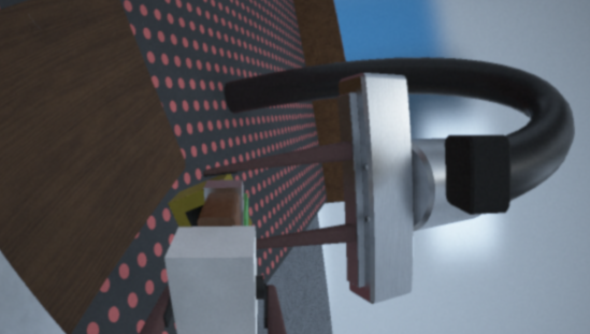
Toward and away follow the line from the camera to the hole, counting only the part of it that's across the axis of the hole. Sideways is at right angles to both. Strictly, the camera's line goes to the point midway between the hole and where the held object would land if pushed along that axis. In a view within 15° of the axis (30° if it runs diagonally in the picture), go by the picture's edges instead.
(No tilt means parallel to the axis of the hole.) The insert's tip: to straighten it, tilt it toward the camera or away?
Away, by 3.0°.
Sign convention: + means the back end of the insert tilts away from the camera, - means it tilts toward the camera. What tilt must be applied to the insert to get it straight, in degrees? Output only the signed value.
-3.0
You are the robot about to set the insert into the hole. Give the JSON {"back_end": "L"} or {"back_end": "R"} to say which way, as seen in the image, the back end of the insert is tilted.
{"back_end": "R"}
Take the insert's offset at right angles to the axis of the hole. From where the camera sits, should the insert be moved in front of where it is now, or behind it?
behind
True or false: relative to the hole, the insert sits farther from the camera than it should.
False
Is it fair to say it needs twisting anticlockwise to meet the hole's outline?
Yes
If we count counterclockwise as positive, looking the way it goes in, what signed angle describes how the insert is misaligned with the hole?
-21.5°
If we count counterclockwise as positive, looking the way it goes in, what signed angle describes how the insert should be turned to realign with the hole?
21.5°
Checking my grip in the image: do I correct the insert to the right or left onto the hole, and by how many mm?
Left, 9.6 mm
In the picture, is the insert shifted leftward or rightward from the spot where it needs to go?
It's shifted rightward.
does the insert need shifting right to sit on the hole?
no
